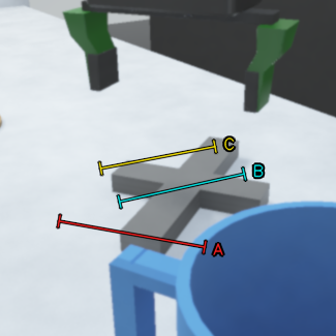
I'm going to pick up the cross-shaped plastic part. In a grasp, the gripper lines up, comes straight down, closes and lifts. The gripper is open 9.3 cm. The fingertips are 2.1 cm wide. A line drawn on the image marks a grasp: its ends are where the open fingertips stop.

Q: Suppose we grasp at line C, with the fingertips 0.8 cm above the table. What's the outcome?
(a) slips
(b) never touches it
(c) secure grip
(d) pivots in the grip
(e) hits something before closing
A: e
